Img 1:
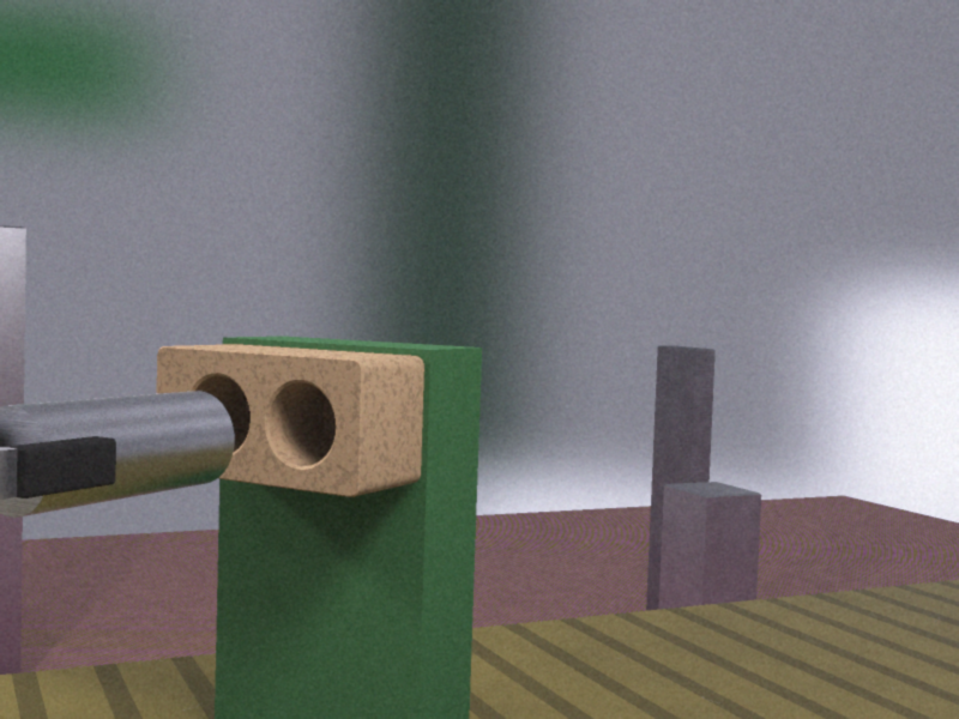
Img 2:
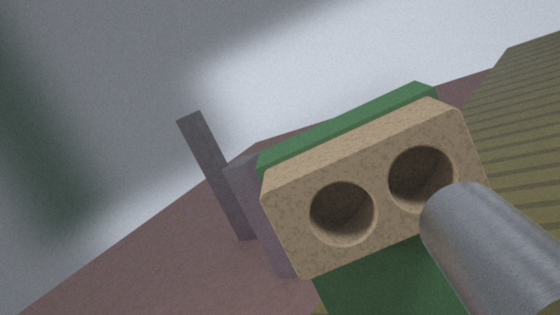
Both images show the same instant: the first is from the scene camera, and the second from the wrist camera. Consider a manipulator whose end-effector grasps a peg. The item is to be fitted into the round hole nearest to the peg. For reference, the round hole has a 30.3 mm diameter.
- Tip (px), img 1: (198, 437)
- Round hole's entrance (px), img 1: (300, 424)
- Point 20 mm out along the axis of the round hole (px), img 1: (263, 429)
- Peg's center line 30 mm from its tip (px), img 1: (128, 446)
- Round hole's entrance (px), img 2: (422, 179)
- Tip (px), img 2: (462, 223)
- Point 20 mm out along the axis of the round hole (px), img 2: (435, 193)
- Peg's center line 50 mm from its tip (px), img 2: (534, 300)
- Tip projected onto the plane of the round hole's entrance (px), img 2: (422, 179)
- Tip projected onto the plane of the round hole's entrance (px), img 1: (299, 424)
